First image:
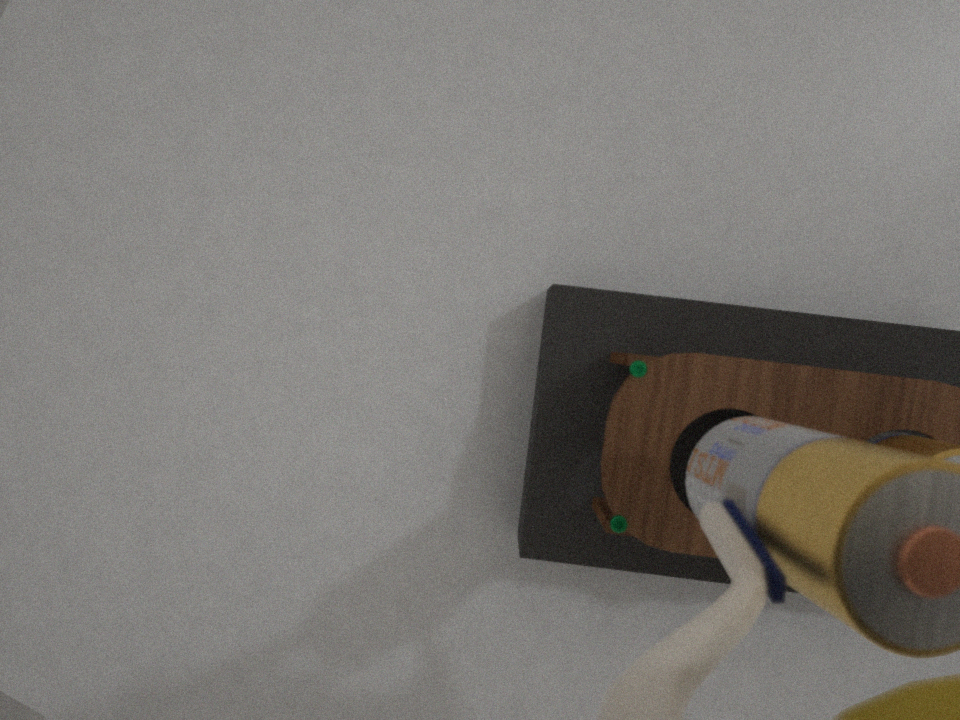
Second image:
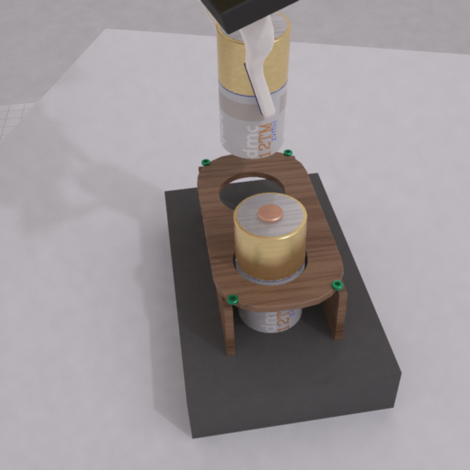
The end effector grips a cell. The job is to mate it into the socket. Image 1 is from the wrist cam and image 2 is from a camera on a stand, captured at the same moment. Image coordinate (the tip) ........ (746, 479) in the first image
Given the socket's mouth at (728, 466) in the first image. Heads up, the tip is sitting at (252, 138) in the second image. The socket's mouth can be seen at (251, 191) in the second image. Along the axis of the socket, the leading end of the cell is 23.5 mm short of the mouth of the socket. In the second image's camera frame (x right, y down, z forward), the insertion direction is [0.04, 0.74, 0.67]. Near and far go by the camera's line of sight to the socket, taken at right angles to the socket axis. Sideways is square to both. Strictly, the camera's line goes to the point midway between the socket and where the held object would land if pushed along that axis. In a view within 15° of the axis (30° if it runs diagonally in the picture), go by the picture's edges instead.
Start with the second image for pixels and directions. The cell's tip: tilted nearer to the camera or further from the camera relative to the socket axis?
further

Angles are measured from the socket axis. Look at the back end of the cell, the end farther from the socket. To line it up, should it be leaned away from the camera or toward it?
Away

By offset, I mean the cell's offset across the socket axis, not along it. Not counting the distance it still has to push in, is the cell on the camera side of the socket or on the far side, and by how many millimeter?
On the far side, 5 mm.

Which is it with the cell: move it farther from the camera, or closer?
Move it closer to the camera, 5 mm.

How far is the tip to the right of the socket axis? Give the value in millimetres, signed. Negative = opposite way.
1

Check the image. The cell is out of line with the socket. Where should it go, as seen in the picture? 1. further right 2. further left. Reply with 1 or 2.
2

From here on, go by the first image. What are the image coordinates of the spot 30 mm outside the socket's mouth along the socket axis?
(782, 496)

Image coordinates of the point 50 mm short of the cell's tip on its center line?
(929, 560)

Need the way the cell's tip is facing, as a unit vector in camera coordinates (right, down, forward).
[-0.07, -0.03, 1.00]

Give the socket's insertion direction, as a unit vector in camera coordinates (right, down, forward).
[0.03, -0.03, 1.00]

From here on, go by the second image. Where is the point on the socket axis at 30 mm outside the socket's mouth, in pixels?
(250, 131)

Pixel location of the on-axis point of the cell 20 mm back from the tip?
(252, 97)

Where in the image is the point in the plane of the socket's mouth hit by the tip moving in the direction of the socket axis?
(253, 184)

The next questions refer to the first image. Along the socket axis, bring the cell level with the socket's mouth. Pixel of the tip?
(709, 458)

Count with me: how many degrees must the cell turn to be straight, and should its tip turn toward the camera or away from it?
5 degrees, away from the camera.

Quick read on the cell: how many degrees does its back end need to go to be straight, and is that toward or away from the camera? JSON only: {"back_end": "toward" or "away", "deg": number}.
{"back_end": "toward", "deg": 5}
